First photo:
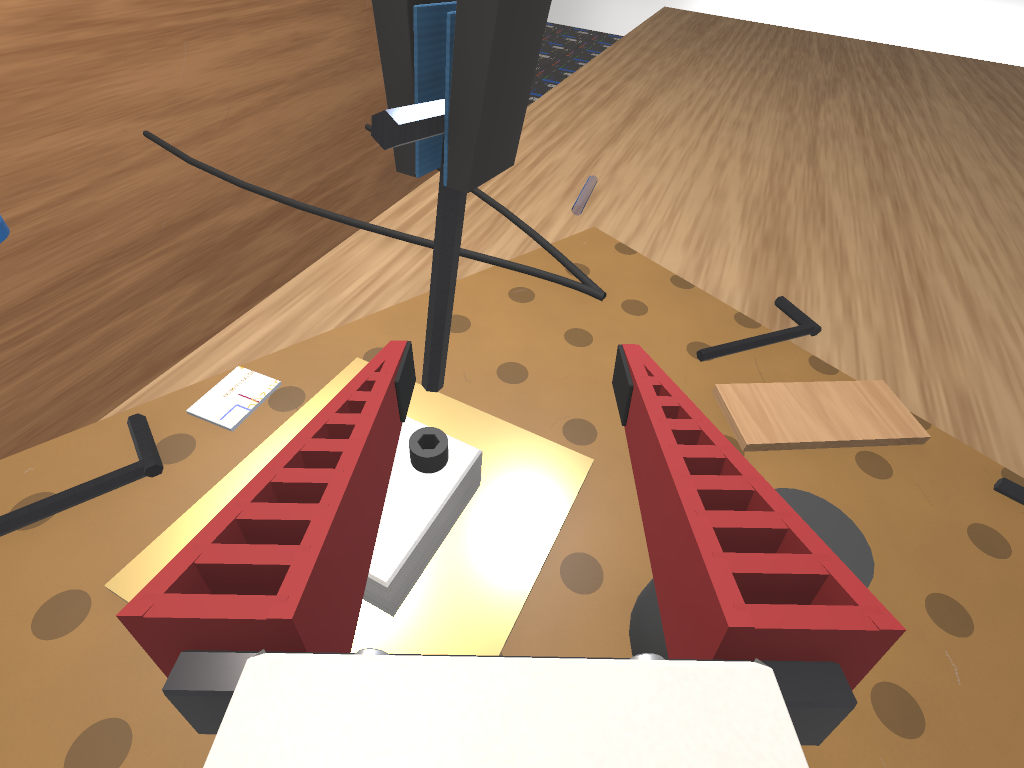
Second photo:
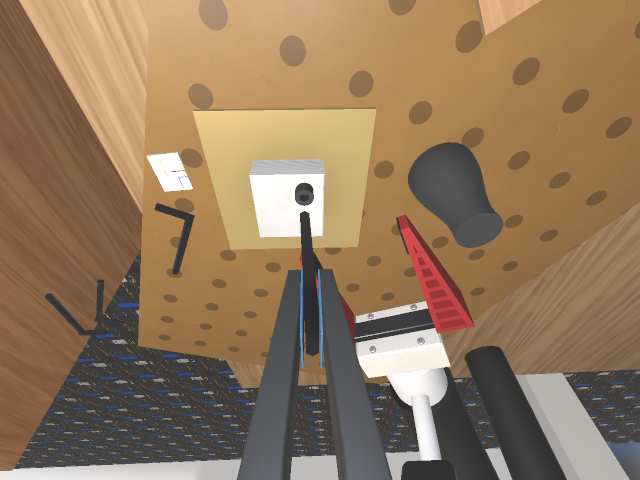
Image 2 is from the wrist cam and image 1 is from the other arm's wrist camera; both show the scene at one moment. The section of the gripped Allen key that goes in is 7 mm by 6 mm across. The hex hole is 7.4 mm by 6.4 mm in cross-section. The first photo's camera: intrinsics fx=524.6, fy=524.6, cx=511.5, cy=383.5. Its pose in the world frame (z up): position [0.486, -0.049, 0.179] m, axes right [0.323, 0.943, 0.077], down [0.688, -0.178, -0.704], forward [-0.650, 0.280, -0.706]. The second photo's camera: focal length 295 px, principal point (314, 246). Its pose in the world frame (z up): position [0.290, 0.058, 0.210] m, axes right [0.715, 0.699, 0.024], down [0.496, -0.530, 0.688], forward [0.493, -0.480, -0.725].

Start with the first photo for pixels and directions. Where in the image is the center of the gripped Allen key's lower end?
(432, 386)

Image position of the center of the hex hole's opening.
(428, 441)

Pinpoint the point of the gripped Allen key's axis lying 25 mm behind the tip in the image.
(439, 320)

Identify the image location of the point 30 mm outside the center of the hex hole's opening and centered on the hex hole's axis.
(425, 380)

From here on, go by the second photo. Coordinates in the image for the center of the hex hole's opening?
(304, 198)

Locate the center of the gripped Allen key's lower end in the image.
(304, 215)

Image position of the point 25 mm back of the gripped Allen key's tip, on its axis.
(306, 236)

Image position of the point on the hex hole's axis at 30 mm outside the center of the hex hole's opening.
(304, 224)

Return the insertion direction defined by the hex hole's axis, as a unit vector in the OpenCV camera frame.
[-0.02, -0.69, 0.73]

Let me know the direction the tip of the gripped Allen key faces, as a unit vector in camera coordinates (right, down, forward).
[-0.06, -0.58, 0.81]

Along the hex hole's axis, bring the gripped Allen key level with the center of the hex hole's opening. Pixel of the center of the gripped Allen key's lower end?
(304, 193)

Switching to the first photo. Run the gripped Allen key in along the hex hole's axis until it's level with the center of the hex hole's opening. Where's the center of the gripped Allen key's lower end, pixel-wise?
(434, 435)

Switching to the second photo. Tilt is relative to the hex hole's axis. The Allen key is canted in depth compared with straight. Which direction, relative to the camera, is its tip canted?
Away from the camera

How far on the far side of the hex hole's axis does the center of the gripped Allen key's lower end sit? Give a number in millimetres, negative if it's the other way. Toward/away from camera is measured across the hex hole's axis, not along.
-3.4

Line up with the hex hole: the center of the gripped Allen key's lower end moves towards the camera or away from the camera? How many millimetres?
3.4 mm away

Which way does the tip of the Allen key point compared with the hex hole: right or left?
Left

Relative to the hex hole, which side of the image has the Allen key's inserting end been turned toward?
Left
